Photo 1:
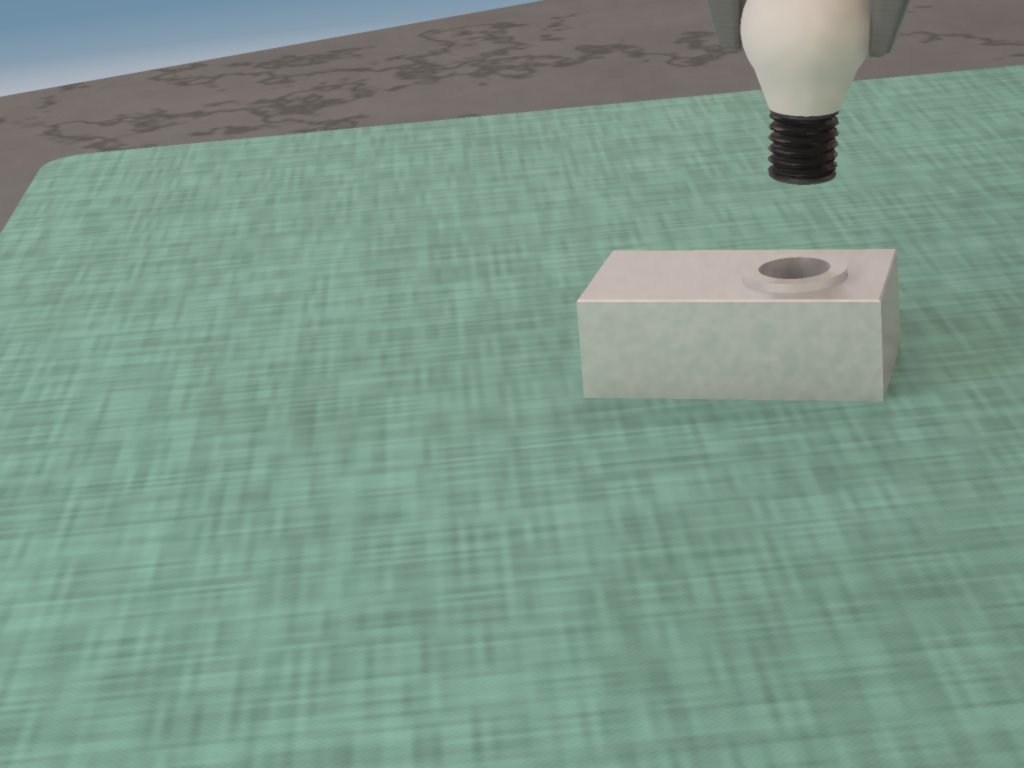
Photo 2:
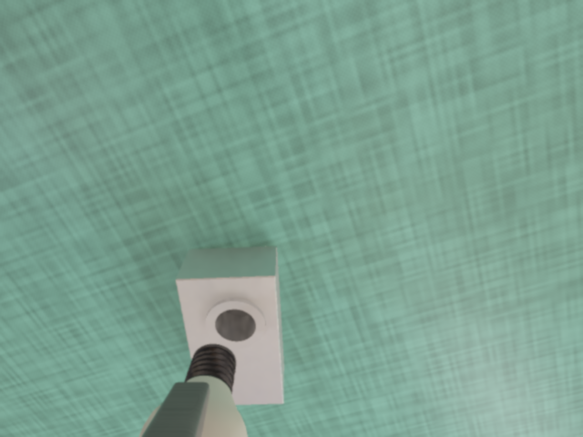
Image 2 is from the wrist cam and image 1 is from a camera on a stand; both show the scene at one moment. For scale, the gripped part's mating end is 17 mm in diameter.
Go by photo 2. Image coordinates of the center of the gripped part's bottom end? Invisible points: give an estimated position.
[214, 360]

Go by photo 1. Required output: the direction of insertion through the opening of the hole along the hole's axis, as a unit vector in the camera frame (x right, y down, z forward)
[0.08, 0.94, 0.34]

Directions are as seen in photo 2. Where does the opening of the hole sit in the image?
[235, 325]

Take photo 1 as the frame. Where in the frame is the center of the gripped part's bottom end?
[802, 175]

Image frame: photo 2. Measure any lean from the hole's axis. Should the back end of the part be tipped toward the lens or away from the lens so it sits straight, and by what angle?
Away from the lens, 4°

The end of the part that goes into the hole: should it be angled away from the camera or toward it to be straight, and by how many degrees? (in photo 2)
Toward the camera, 4°

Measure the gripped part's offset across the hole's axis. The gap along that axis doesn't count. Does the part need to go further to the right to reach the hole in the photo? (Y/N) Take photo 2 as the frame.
Y

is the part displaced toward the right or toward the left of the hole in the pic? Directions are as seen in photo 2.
toward the left

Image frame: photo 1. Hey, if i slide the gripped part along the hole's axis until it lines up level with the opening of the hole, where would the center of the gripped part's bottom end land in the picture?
[805, 261]

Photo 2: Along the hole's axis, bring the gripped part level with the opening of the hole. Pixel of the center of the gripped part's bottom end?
[223, 322]

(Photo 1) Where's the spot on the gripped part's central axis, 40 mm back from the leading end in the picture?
[807, 11]

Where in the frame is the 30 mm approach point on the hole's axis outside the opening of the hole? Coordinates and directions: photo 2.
[225, 382]

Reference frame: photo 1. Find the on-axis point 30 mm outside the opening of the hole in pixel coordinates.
[789, 148]

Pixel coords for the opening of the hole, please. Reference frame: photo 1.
[794, 267]

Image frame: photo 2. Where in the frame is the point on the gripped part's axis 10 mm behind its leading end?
[209, 380]

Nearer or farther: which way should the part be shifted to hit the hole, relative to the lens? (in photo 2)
Farther

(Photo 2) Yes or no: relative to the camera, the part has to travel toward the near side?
No

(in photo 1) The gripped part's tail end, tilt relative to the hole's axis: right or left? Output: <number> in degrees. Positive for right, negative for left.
+4

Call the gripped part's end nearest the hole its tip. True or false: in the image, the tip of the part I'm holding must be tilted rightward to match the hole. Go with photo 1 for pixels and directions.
True
